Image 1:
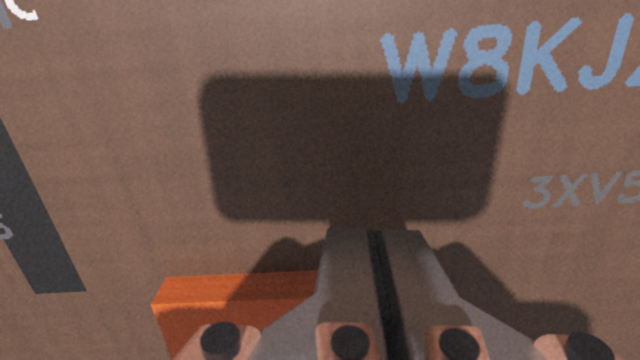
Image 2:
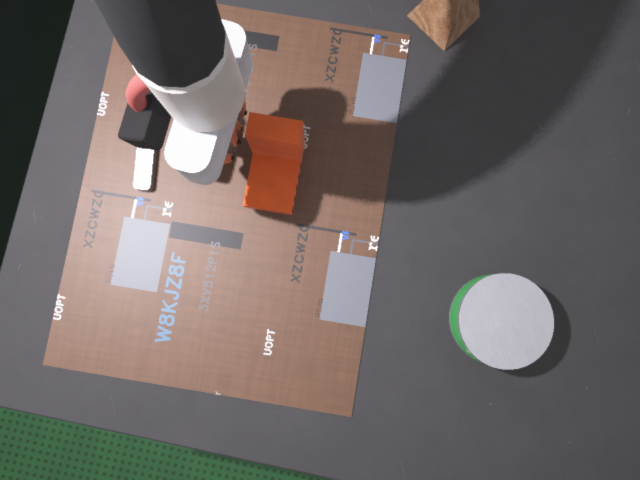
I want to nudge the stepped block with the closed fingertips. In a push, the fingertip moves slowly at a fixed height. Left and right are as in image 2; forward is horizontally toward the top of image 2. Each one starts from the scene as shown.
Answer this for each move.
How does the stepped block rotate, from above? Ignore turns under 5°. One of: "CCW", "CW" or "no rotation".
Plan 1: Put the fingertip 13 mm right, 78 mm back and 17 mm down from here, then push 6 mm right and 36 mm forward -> CW
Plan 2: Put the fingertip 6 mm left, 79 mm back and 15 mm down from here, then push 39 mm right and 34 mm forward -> CCW
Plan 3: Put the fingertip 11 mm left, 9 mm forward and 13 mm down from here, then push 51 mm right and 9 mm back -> CW
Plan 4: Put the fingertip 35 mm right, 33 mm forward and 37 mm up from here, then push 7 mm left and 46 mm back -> CCW
